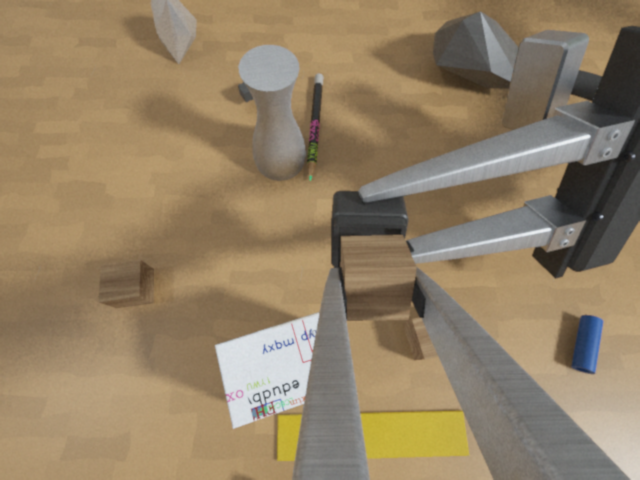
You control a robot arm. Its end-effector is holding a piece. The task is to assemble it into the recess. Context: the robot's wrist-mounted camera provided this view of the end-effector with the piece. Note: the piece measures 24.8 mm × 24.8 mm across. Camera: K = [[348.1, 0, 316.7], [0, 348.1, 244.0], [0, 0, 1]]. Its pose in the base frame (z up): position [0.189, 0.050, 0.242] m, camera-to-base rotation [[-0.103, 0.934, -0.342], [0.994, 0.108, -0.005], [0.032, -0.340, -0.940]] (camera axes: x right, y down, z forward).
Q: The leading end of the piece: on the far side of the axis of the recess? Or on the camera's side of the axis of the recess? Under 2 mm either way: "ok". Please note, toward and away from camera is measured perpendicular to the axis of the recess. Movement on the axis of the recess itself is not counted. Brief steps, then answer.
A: Leading end at (370, 261), recess at (367, 251)
Gap along the axis ≈ 9.3 mm
Pushed straight in, it lands at (369, 246)
Its miss has a component of 4.3 px towards the camera
Scale that way ≈ 1.7 px/mm
Offset = 4.3 / 1.7 = 2.5 mm
So: Camera's side

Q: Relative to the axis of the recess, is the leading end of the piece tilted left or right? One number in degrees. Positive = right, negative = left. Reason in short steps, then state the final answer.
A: Leading end at (370, 261)
20 mm back along its center line: (377, 291)
If it were straight, that would be at (372, 297)
The difference has a component of 5.5 px right
At about 2.71 px/mm, that's 5.5 / 2.71 = 2.0 mm
Its back end leans asin(2.0 / 20) = 6° that way, so its leading end points left
So: -6

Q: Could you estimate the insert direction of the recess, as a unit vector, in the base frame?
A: [-0.87, 0.00, -0.49]

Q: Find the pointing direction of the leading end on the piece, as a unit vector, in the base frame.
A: [-0.78, -0.07, -0.62]

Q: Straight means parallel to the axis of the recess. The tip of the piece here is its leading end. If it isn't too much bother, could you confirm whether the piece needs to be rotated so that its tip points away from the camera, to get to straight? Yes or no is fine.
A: No

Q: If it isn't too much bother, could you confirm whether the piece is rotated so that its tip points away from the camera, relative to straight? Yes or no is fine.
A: Yes

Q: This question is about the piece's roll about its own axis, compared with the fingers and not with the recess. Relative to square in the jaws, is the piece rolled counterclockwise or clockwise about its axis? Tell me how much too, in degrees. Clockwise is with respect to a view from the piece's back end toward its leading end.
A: 0°
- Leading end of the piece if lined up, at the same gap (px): (368, 265)
